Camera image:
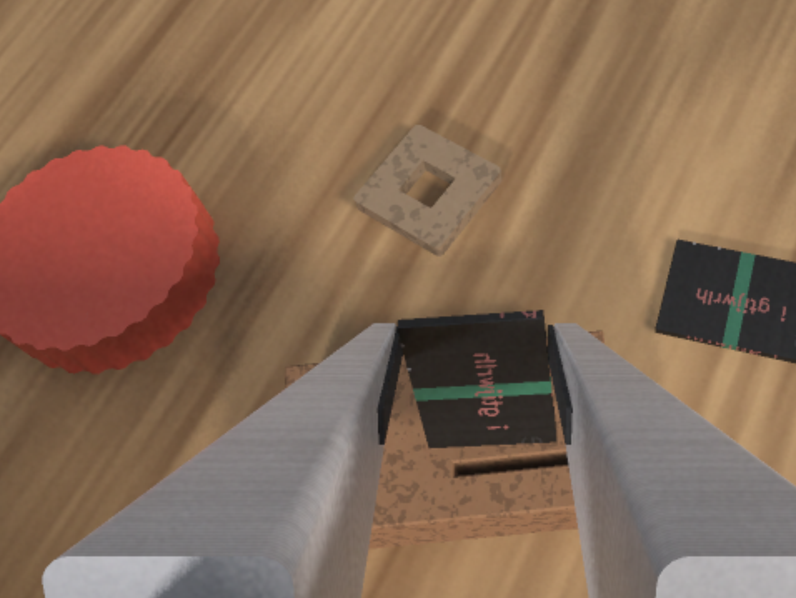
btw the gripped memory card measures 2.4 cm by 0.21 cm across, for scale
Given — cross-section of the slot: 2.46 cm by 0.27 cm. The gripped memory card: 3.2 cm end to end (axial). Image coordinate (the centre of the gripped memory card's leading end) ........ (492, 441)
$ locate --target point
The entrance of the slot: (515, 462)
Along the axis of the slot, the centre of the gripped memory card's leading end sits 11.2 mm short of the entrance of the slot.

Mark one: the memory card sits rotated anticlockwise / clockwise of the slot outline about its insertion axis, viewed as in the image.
clockwise

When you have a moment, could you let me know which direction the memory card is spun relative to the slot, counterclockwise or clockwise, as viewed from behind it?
Clockwise

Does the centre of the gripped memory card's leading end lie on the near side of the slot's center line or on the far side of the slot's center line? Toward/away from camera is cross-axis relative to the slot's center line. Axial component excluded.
far side

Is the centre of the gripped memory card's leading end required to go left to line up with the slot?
no

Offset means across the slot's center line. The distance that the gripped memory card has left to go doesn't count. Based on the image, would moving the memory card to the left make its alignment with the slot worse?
Yes

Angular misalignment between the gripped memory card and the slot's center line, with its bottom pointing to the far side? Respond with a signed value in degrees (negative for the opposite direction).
-20

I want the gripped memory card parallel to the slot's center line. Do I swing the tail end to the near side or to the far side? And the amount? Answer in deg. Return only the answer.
20 deg to the near side
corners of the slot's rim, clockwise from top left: (453, 462), (576, 449), (578, 462), (453, 475)
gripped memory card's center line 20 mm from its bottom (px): (478, 368)
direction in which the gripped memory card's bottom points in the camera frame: [0.13, 0.71, 0.69]
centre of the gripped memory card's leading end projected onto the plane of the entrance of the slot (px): (498, 458)
